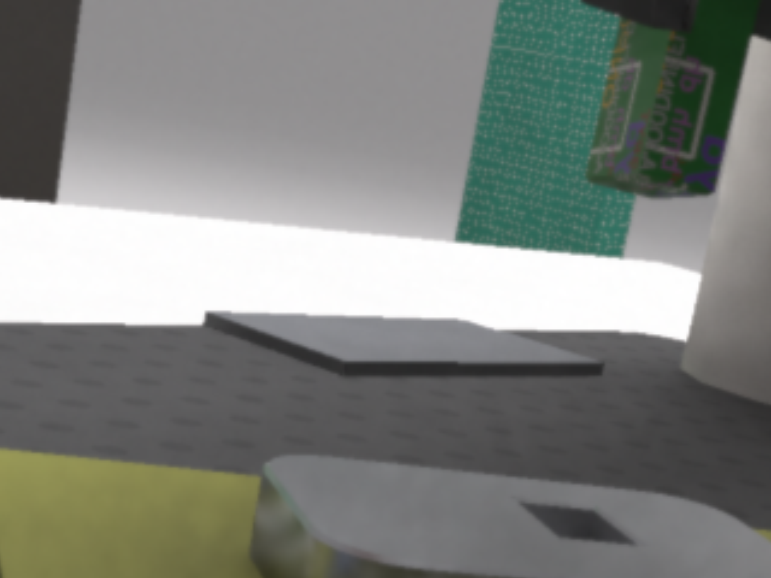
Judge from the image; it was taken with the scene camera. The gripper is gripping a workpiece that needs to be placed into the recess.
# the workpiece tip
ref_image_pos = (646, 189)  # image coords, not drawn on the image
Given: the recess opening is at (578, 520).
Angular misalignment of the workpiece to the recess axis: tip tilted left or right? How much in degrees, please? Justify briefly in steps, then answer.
Tip at (646, 189)
10 mm back along its center line: (665, 107)
If it were straight, that would be at (664, 106)
The difference has a component of 1.3 px right
At about 8.32 px/mm, that's 1.3 / 8.32 = 0.2 mm
Its rear end leans asin(0.2 / 10) = 1° that way, so its tip points left
Answer: left, 1°
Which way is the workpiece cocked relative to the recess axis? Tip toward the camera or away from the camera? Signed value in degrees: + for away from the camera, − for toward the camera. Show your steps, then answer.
If it were straight, the workpiece would be seen about 87° from end-on
It's seen about 97° from end-on
Its rear end leans 97 - 87 = 10° away from the camera, so its tip points toward the camera
Answer: -10
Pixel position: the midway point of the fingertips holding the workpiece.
(694, 25)
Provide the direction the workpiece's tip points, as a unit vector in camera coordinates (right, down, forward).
[-0.21, 0.97, 0.12]
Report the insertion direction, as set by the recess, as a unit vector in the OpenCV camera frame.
[-0.17, 0.95, 0.28]
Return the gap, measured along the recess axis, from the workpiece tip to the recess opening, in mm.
42.5 mm
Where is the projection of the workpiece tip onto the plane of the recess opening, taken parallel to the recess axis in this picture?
(575, 520)
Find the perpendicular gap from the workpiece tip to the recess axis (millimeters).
0.4 mm
